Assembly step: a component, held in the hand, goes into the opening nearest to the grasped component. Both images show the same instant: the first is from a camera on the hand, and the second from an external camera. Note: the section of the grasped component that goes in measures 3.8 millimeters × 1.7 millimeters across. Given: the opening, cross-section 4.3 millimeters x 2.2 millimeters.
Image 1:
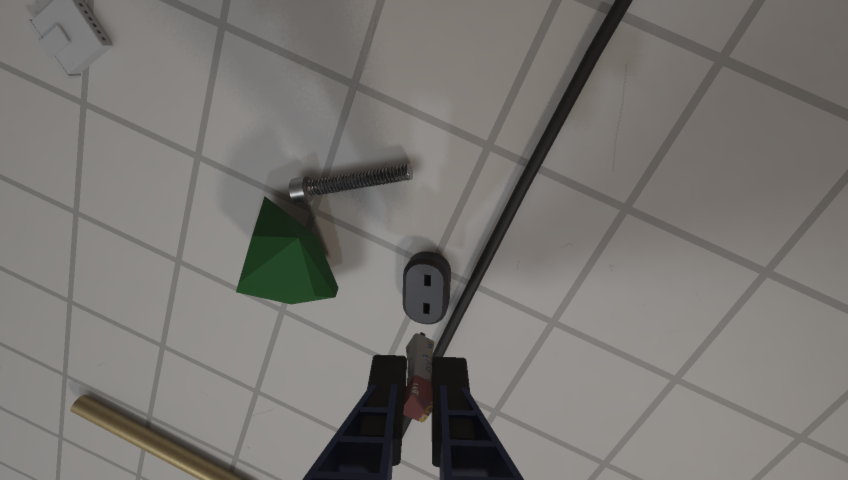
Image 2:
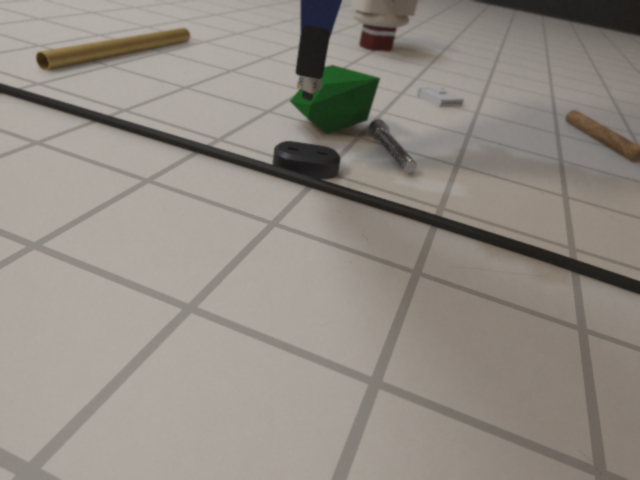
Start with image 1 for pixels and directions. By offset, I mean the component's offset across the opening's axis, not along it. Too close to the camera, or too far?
Too close.
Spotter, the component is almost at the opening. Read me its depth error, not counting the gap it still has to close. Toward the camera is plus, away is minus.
+3 mm
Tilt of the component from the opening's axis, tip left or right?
left
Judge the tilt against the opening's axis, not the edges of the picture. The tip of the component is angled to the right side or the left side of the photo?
It is angled to the left side.
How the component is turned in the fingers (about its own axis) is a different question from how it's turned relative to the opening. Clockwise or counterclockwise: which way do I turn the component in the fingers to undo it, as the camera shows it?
counterclockwise
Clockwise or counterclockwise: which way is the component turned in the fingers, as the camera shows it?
clockwise
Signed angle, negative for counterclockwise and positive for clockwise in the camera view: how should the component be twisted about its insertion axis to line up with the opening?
-27°
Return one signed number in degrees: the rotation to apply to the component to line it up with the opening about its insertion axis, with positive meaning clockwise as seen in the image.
-27
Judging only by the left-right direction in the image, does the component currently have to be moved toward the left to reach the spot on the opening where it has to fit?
Yes
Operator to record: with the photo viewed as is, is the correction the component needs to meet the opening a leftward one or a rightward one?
Leftward
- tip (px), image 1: (420, 336)
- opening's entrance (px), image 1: (426, 308)
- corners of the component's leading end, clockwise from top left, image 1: (421, 331), (425, 333), (419, 342), (415, 340)
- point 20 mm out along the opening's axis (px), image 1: (414, 338)
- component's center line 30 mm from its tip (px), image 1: (418, 399)
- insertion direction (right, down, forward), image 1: [0.21, -0.37, 0.91]
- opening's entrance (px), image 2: (293, 148)
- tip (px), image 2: (307, 98)
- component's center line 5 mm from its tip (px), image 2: (308, 86)
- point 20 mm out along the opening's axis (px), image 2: (300, 101)
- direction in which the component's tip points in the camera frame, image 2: [-0.16, 0.72, 0.68]
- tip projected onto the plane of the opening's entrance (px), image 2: (299, 152)
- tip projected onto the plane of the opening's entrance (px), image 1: (432, 304)
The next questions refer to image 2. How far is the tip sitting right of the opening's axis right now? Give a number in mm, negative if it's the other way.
2
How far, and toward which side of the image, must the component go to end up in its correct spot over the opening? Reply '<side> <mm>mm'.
left 2mm
